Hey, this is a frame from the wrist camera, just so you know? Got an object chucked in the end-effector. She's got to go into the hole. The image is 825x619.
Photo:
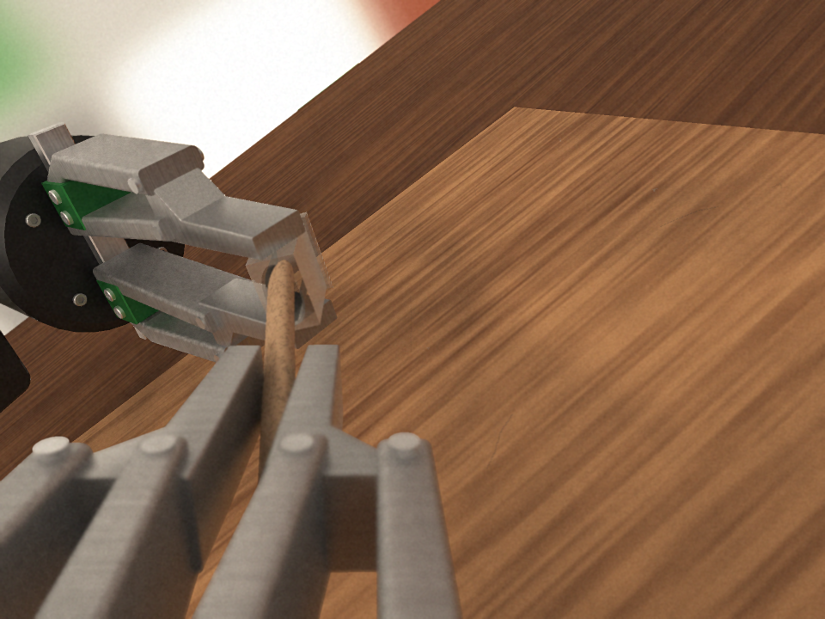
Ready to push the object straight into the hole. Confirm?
No. Tilt the object's back end 8 degrees left, pivoting on its tip. Turn it 29 degrees counterclockwise, as seen from its back end. Move the object 1.5 mm right and 4.3 mm away from the camera. Then push it straight in.
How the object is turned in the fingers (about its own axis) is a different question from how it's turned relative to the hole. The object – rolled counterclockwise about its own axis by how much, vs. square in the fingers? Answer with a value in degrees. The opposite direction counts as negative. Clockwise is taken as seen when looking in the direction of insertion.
-15
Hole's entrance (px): (283, 295)
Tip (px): (280, 285)
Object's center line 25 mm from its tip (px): (279, 340)
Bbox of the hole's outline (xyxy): [264, 267, 302, 323]
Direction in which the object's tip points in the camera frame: [-0.15, -0.54, 0.83]
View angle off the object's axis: 30 degrees
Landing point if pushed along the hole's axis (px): (282, 280)
